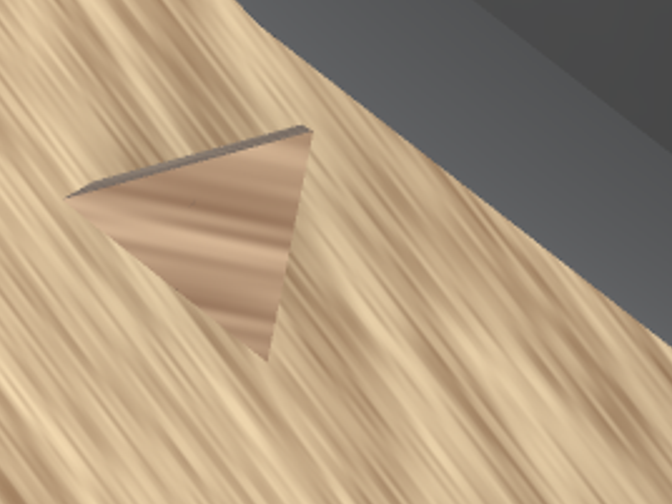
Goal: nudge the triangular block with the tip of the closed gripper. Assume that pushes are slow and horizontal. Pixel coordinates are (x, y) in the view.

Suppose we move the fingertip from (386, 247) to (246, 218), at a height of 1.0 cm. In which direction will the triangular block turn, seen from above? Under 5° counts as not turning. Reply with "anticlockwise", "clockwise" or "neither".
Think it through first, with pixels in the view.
In the view, it goes mostly left.
The center of mass is at (216, 217). Projected to the push's height, it's at (217, 213).
The push's line passes through the center of mass.
Pushing left, through the center of mass, slides it with almost no turn.
Answer: neither
